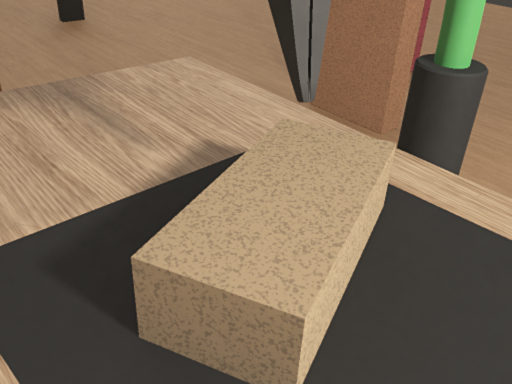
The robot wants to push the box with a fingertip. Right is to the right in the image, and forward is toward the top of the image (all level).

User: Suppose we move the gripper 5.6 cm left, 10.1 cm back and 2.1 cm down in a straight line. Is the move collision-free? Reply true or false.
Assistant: true
